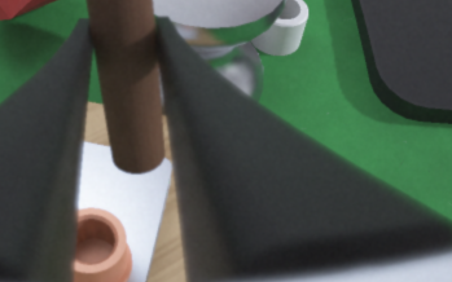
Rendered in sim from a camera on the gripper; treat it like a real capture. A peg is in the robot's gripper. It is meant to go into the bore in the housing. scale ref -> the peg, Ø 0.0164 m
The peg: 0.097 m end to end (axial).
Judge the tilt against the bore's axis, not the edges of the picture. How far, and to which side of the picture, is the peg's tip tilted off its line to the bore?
3.9° to the right
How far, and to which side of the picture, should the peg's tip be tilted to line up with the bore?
3.9° to the left
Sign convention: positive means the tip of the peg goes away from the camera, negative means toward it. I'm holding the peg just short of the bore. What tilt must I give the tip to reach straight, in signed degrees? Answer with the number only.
12.8
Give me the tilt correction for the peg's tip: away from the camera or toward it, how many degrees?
Away from the camera, 12.8°
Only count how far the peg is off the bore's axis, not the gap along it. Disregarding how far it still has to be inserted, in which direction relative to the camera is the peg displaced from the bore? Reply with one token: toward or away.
away
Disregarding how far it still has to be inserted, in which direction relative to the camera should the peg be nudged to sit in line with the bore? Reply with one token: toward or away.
toward
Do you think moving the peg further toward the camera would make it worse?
No
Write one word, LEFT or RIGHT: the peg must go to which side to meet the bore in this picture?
LEFT
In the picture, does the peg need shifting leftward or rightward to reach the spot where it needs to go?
It needs shifting leftward.
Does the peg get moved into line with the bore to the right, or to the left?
left
